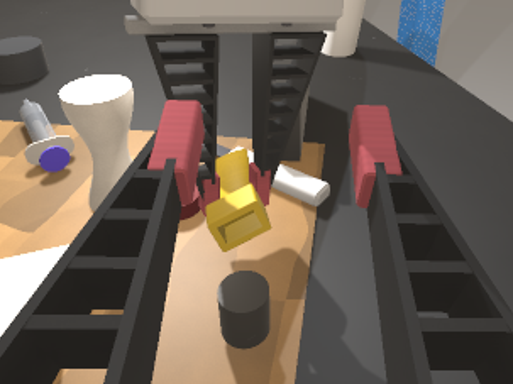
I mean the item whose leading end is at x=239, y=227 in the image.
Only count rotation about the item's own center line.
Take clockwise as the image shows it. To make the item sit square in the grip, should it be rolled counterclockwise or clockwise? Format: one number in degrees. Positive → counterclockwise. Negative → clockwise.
-27
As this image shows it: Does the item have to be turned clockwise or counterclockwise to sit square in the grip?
clockwise
